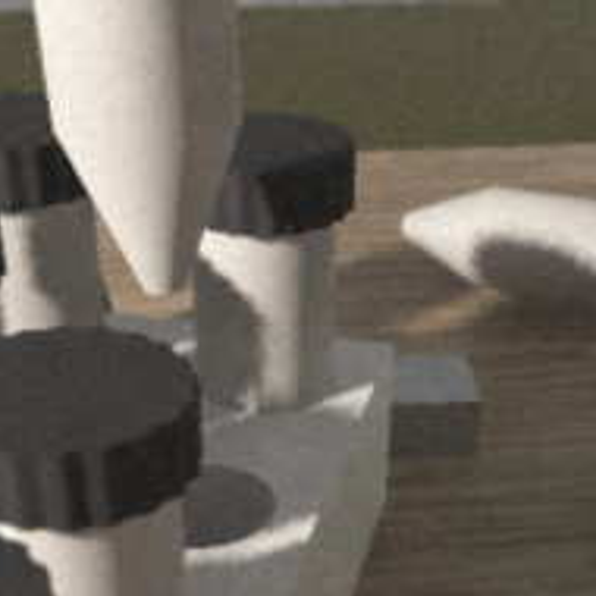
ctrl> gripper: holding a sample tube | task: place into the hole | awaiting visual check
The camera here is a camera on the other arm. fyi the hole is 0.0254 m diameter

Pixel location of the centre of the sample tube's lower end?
[165, 285]

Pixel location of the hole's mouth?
[195, 504]

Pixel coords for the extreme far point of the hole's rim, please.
[192, 463]

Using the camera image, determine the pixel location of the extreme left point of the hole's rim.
[115, 508]

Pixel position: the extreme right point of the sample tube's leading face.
[186, 284]

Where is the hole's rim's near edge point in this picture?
[199, 548]

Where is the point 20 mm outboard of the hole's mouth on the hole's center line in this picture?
[188, 387]

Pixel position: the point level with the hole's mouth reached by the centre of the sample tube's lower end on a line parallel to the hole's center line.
[179, 486]

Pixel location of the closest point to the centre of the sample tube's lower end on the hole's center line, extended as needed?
[182, 301]

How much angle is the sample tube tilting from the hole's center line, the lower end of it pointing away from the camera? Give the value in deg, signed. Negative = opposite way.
1

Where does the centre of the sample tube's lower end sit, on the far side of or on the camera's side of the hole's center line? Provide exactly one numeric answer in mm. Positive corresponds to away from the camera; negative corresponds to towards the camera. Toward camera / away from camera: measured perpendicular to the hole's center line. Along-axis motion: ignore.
5.5

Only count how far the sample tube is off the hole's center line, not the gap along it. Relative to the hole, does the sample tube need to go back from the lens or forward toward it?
Forward toward the lens, 5.5 mm.

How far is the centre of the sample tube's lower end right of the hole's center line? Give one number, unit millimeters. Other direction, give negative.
-2.4

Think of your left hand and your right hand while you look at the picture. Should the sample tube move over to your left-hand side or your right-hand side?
It should move over to the right-hand side.
